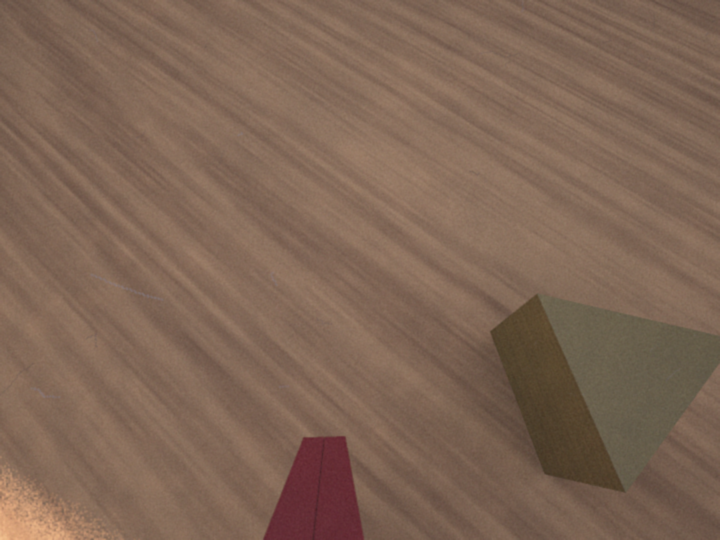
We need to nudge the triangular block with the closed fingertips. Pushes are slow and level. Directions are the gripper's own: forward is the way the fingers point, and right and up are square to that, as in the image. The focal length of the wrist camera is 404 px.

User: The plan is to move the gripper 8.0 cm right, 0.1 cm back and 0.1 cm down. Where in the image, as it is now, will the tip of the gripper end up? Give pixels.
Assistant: (630, 449)

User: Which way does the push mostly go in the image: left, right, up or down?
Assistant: right

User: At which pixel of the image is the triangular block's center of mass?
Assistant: (586, 379)

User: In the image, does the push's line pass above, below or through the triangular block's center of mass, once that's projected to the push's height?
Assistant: Below it

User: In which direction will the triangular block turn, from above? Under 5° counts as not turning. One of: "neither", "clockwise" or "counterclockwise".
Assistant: counterclockwise

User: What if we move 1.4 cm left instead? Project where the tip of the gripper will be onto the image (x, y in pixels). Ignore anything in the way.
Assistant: (273, 454)

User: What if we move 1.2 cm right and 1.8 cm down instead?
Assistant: (372, 497)

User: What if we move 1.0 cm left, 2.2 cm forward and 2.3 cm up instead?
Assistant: (291, 334)
